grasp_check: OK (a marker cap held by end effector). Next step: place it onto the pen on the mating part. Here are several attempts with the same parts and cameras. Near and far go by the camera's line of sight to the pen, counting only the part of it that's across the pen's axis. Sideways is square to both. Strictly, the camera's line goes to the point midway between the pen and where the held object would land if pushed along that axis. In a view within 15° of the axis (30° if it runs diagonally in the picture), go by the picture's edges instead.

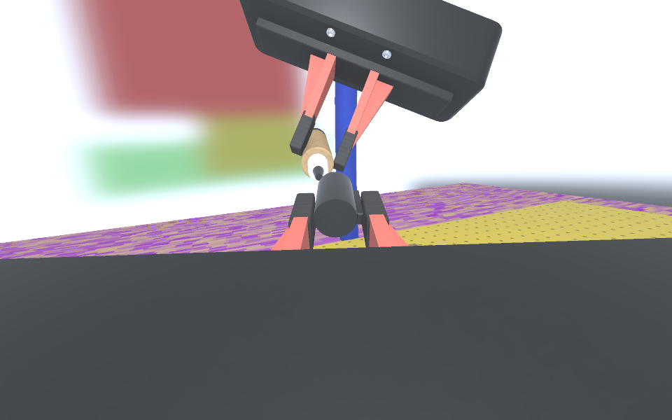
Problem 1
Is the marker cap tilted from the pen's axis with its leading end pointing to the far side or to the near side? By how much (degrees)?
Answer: near side, 3°
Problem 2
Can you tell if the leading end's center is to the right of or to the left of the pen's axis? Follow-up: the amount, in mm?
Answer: right, 6.8 mm
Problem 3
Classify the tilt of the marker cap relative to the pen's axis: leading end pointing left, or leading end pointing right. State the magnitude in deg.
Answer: right, 5°
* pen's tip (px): (318, 177)
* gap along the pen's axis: 7.9 mm

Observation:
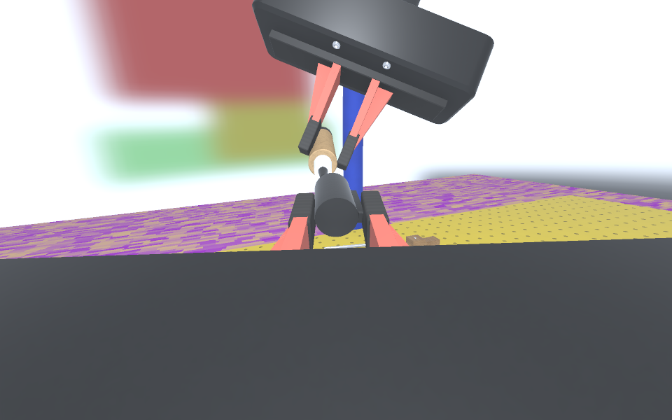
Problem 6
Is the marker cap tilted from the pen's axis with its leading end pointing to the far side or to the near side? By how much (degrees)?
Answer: far side, 1°
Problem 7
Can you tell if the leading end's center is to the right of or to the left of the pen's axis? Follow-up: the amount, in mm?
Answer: right, 4.2 mm
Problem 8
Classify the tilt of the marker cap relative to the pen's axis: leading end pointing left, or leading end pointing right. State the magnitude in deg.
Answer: left, 1°
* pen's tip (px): (323, 177)
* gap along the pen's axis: 26.9 mm

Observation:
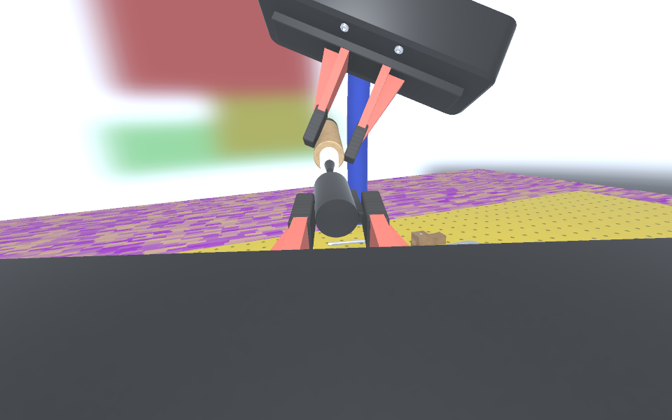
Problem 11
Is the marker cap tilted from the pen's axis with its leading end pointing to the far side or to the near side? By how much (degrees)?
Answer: 0°
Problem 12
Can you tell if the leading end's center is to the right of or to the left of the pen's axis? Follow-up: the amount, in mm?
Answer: right, 0.1 mm
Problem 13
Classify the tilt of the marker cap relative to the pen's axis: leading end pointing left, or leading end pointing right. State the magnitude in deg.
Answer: left, 3°
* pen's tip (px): (329, 171)
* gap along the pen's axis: 17.4 mm

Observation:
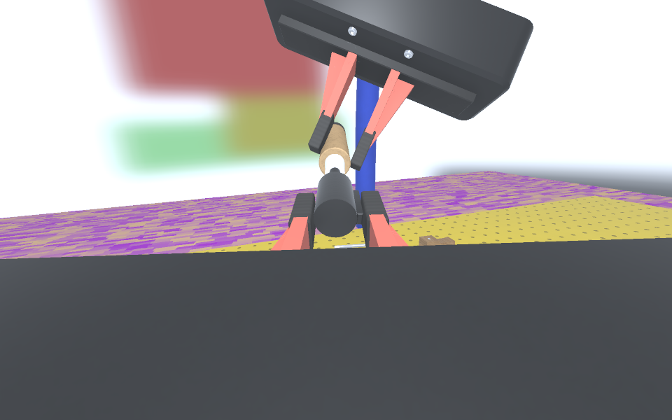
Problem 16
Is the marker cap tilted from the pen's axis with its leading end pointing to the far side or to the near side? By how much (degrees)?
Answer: 0°
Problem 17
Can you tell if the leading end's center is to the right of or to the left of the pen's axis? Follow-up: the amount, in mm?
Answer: 0.0 mm
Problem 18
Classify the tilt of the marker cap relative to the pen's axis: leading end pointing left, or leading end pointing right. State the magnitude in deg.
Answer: 0°
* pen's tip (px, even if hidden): (334, 179)
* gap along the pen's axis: 11.1 mm

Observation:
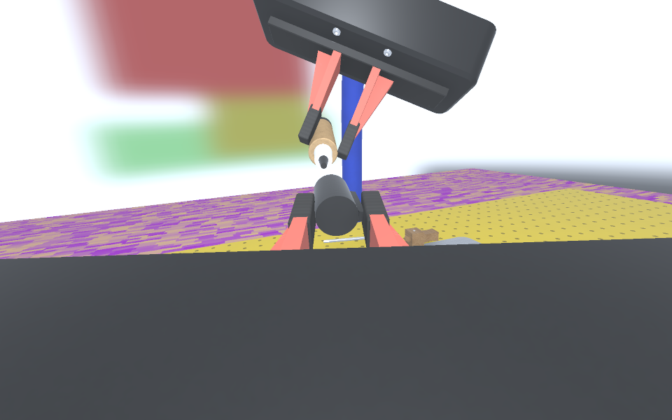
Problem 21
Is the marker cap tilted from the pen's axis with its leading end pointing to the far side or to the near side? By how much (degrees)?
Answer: far side, 4°
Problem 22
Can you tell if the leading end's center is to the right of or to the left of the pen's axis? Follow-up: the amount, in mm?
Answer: right, 2.6 mm
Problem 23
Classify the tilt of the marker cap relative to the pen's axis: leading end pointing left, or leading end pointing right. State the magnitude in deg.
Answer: left, 2°
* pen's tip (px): (323, 165)
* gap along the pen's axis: 28.8 mm

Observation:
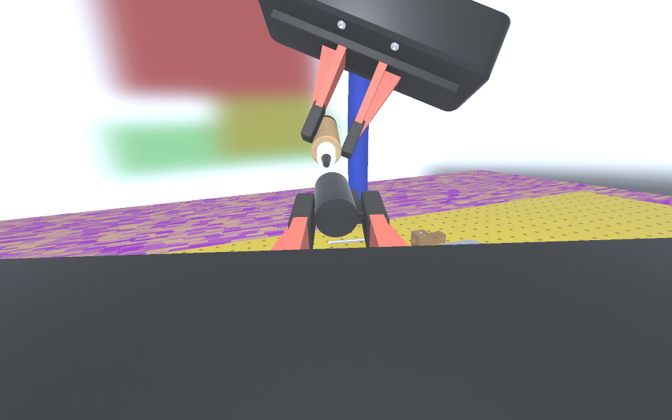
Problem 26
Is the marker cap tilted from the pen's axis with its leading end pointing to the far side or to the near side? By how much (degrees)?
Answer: 0°
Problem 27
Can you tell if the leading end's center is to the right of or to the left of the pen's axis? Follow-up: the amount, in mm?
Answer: right, 2.5 mm
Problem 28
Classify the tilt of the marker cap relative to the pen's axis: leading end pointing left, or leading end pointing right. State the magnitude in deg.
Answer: left, 2°
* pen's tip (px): (326, 164)
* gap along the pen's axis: 22.1 mm

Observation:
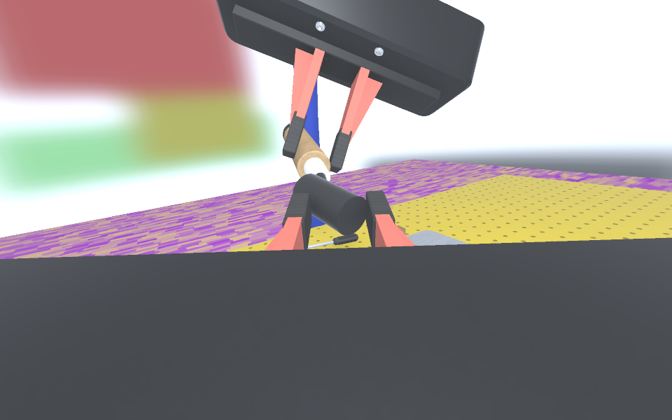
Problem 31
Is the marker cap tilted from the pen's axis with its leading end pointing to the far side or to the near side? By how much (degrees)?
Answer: near side, 11°
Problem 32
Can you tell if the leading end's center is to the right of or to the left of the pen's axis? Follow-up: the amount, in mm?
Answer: left, 8.3 mm
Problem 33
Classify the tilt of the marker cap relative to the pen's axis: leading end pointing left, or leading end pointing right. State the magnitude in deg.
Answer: left, 23°
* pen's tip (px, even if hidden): (325, 185)
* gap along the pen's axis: 3.5 mm

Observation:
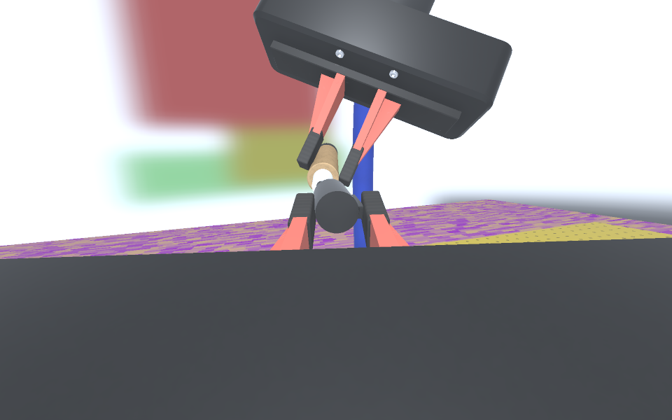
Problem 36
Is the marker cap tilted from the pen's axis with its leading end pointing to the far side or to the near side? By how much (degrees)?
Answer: far side, 7°
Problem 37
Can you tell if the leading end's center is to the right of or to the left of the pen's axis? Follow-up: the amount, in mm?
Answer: right, 4.9 mm
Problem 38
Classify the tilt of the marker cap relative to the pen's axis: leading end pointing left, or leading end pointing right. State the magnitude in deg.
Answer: left, 5°
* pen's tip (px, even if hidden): (320, 192)
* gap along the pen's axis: 7.3 mm
